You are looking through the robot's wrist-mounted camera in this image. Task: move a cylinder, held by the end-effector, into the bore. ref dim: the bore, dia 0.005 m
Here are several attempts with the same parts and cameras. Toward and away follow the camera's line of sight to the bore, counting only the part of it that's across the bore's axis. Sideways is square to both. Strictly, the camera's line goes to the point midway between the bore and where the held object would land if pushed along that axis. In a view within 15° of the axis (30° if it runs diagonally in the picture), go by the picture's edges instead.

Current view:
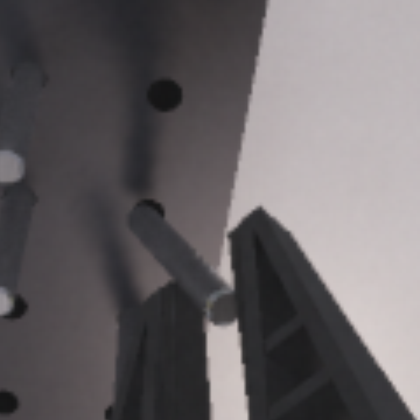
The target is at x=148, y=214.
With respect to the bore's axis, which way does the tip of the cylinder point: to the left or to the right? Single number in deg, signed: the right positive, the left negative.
-14
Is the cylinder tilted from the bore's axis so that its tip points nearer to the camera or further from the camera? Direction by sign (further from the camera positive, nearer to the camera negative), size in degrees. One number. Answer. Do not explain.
15

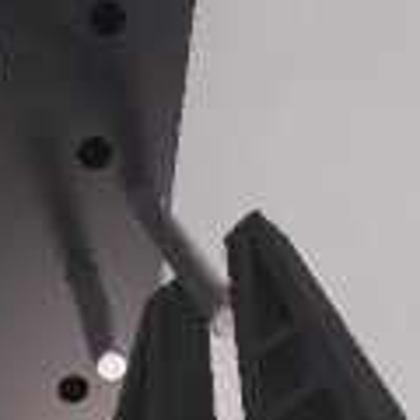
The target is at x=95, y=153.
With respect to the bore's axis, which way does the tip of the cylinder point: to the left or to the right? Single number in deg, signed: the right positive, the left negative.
-4

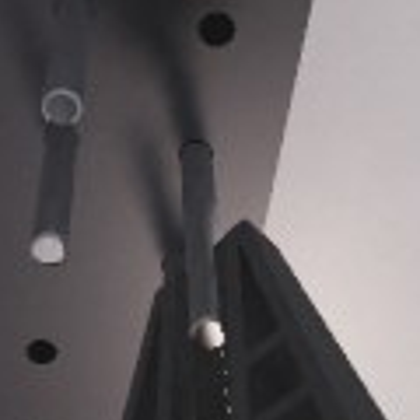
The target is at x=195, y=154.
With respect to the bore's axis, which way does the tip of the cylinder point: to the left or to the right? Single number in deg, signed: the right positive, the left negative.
0
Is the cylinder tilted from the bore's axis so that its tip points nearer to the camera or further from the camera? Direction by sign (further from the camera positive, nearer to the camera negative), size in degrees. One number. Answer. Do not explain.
0

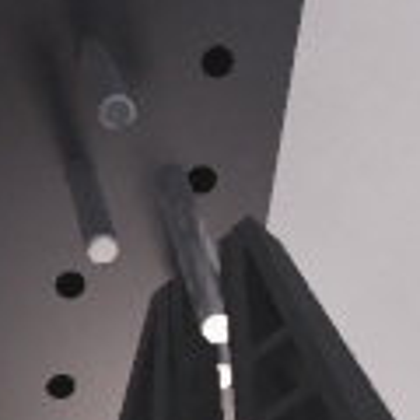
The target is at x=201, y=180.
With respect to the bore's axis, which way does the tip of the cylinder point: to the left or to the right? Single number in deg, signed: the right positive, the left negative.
3
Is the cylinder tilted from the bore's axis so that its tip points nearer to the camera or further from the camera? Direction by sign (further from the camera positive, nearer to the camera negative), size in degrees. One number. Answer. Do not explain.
-1

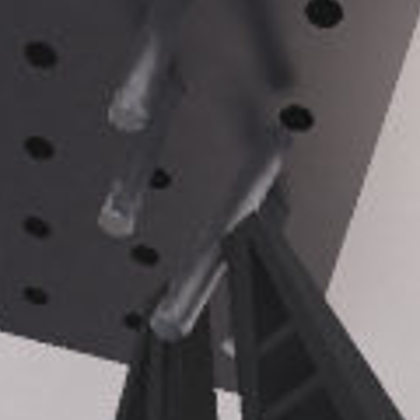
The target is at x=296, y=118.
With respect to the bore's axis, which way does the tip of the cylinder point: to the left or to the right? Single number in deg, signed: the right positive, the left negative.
9
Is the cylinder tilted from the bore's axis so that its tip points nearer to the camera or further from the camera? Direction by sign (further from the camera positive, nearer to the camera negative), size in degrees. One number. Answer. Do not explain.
7

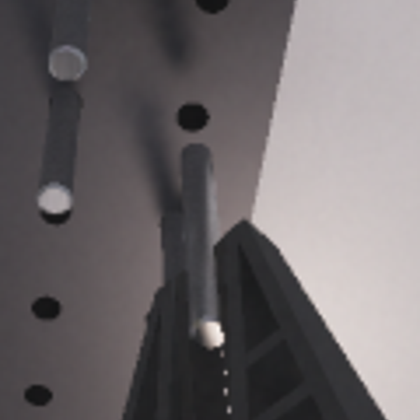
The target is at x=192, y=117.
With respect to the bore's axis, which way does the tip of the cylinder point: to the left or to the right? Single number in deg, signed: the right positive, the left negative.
0
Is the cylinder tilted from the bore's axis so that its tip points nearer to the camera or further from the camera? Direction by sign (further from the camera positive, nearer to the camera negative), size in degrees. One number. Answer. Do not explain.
0

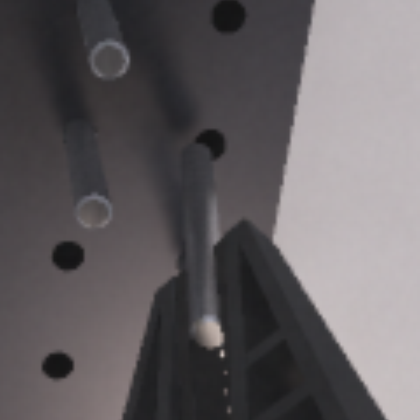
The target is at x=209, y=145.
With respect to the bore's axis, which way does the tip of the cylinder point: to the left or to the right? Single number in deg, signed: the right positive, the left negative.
9
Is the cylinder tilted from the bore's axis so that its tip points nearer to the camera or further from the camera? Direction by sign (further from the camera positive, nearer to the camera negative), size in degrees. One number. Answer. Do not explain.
-5

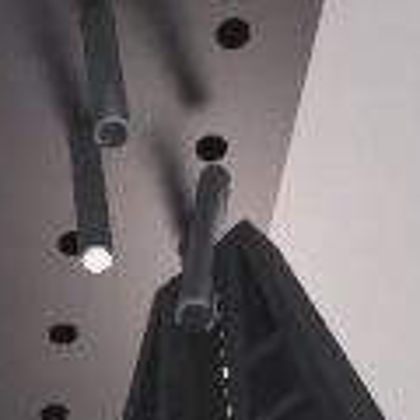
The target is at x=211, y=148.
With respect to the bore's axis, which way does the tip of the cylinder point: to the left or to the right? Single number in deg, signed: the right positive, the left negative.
8
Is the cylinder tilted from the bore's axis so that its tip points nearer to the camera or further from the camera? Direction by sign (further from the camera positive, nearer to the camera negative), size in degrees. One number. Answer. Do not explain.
15
